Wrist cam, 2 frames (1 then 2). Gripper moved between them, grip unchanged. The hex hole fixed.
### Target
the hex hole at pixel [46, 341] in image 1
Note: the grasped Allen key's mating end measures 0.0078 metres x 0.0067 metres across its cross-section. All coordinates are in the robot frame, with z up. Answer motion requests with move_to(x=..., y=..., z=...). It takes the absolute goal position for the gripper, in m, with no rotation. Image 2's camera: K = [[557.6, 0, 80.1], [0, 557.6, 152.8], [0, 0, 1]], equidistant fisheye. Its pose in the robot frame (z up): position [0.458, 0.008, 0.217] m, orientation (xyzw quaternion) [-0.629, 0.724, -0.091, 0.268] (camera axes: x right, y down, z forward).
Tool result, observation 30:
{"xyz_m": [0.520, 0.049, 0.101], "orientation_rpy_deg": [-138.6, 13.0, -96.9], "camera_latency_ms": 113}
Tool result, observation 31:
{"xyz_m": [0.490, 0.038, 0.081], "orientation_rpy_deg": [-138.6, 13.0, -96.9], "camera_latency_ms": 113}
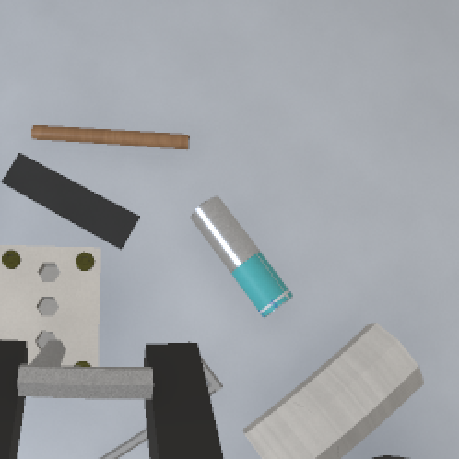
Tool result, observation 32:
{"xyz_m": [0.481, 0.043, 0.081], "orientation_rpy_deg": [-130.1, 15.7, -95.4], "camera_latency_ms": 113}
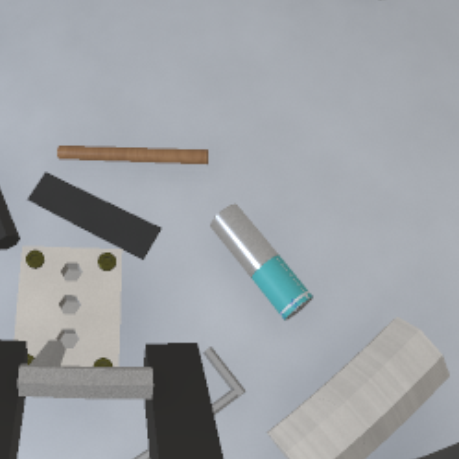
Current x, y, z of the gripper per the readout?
[0.481, 0.043, 0.081]
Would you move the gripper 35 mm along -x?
move_to(x=0.446, y=0.043, z=0.081)
